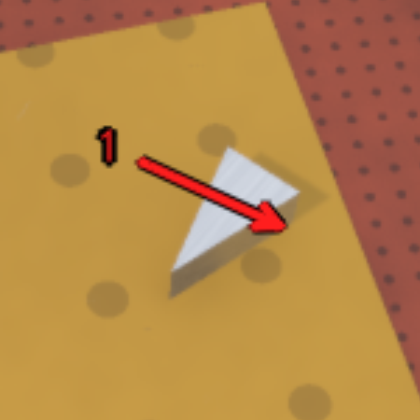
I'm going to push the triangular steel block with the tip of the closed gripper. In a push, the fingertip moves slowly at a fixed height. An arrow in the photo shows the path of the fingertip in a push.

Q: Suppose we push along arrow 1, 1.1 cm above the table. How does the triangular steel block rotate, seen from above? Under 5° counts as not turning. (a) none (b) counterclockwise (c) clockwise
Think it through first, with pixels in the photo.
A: The push goes from [142, 162] to [279, 225].
In the photo, it goes mostly right.
The center of mass is at [231, 217].
The push's line passes above the center of mass.
Pushing right, above the center of mass, turns it clockwise.
Answer: c
